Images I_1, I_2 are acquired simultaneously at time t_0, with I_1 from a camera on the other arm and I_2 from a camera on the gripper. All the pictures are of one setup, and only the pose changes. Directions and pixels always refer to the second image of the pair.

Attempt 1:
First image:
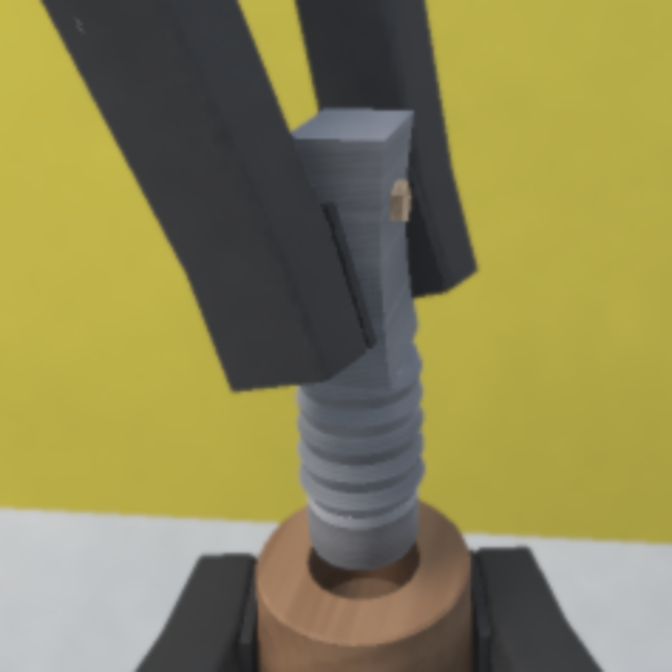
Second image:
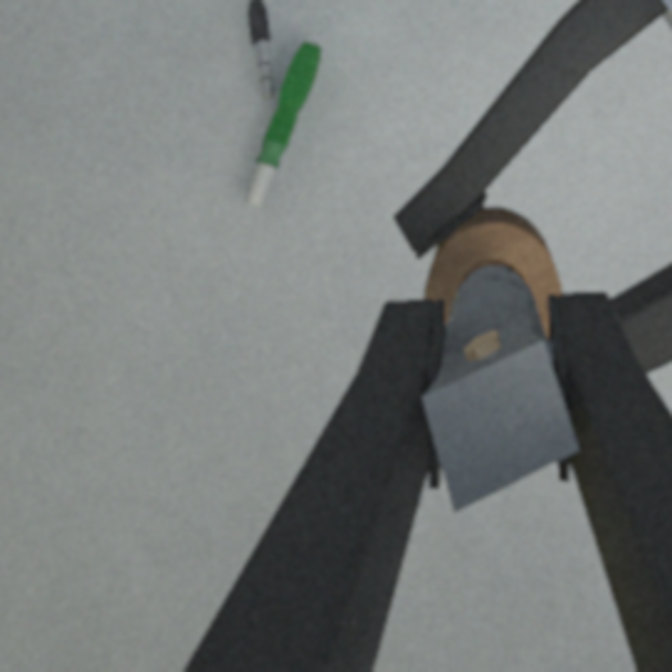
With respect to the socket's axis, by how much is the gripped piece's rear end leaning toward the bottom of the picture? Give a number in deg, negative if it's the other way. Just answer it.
0
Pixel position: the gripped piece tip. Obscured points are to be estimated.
[493, 307]

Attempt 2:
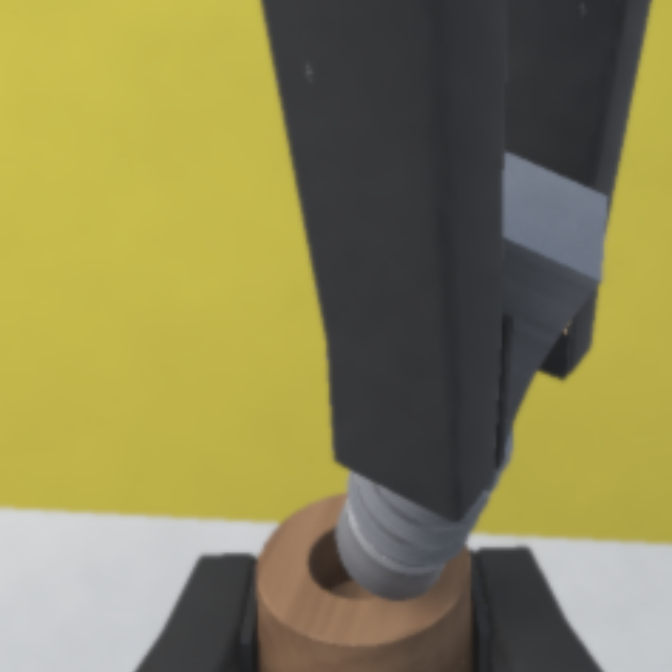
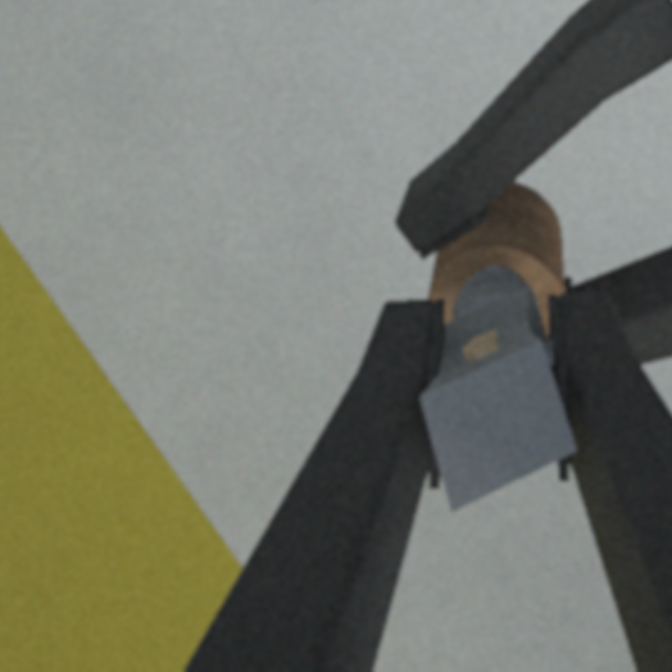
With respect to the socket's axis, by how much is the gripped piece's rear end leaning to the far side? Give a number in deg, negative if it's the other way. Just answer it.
-26
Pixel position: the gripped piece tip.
[495, 307]

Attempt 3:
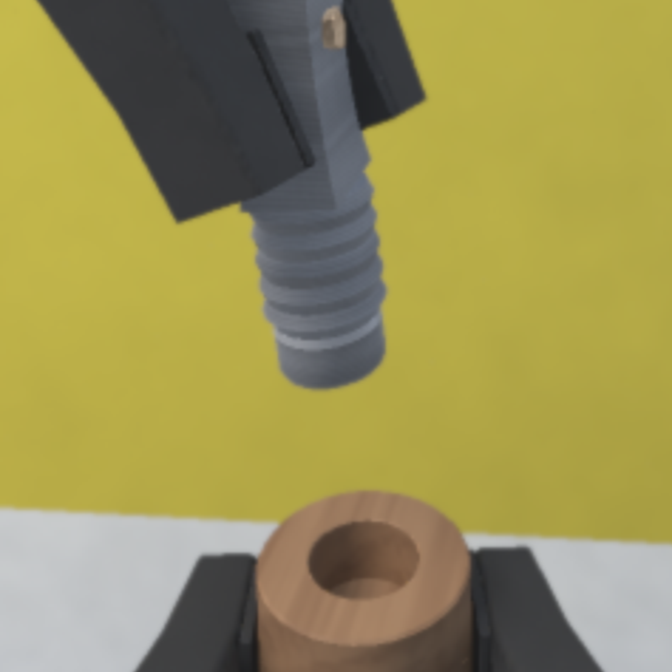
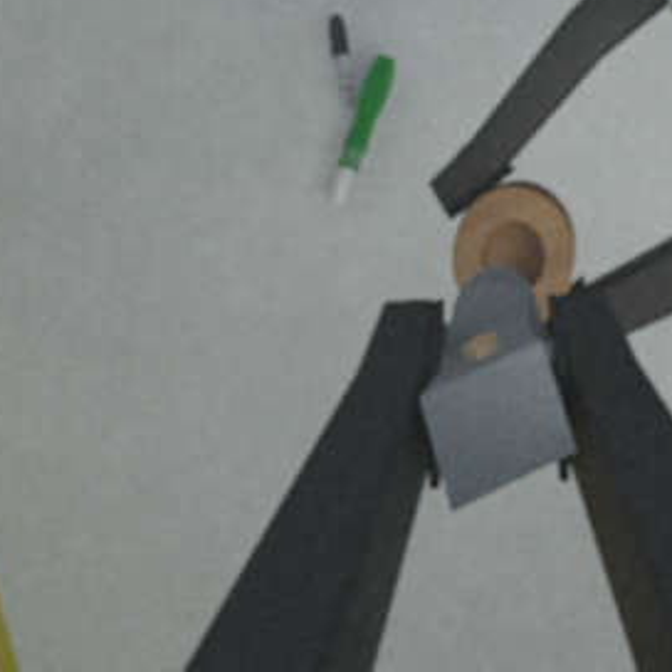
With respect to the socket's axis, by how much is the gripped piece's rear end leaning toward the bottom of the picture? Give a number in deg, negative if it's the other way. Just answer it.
2
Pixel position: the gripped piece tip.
[495, 307]

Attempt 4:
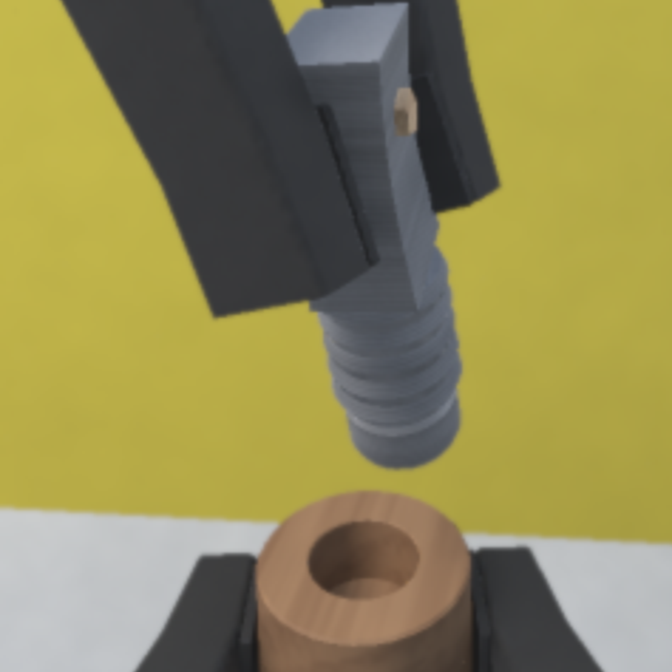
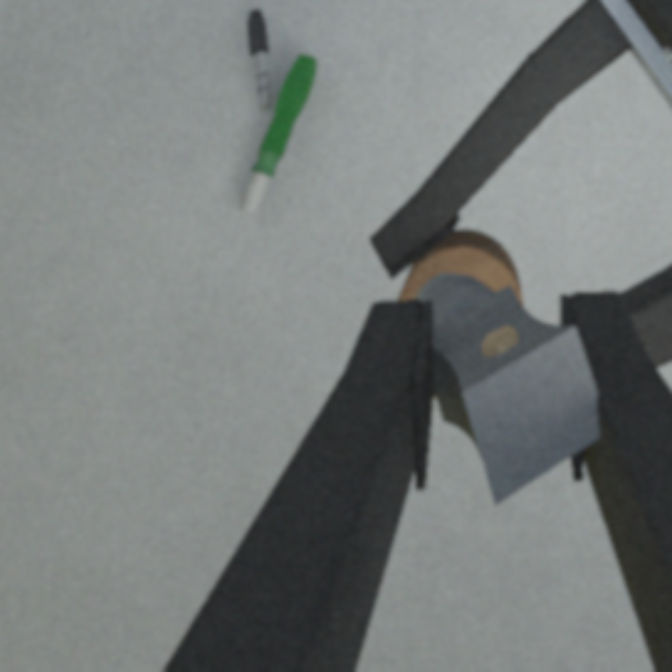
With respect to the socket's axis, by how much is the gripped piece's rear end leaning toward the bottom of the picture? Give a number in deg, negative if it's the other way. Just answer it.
-2
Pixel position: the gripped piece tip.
[445, 315]

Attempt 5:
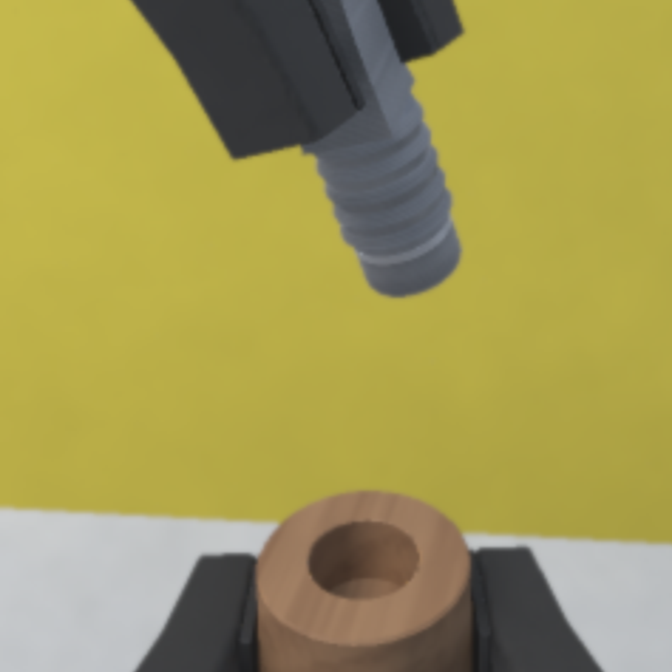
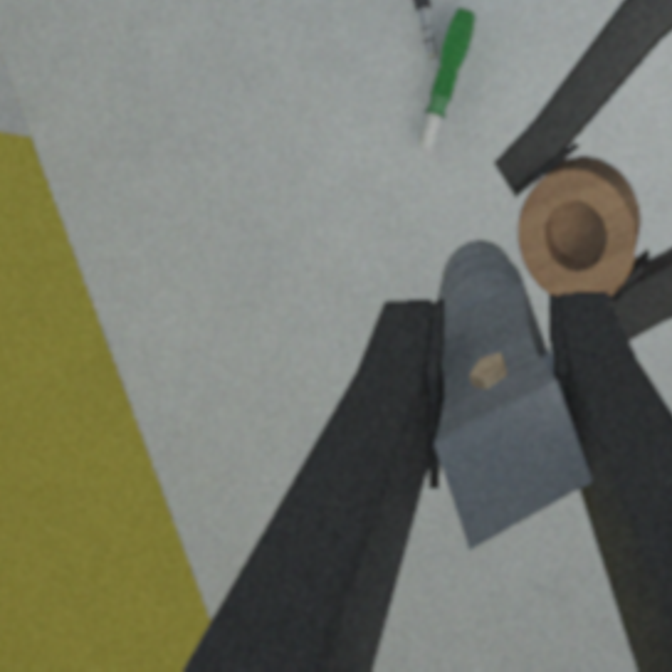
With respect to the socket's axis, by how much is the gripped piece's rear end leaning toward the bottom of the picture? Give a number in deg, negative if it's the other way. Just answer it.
6
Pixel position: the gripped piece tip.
[477, 278]

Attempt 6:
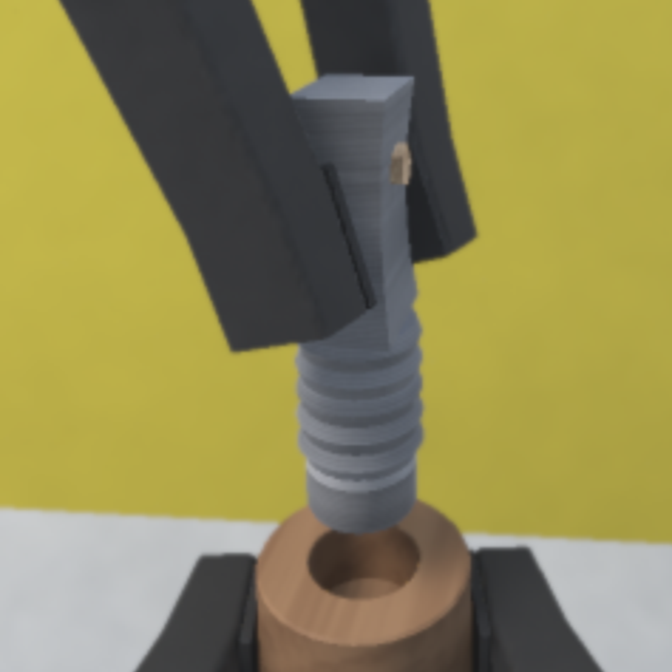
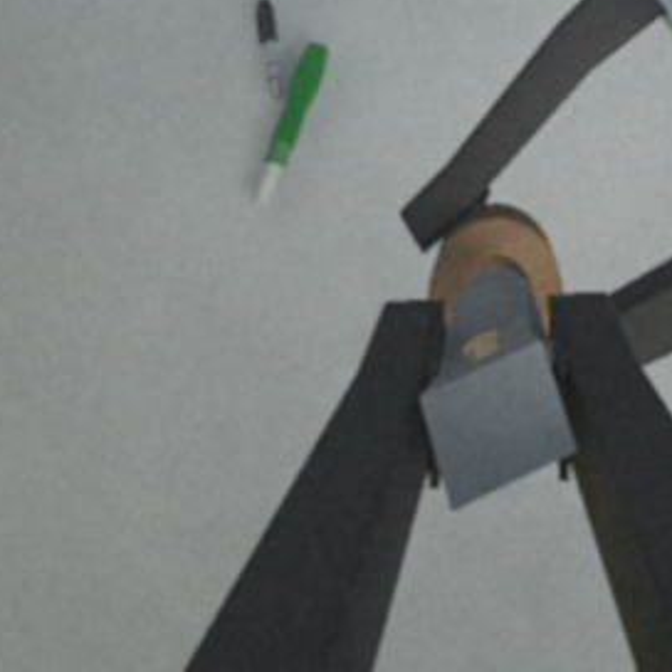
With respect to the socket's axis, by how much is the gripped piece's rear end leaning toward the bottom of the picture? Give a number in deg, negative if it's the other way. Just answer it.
0
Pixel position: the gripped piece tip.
[495, 307]
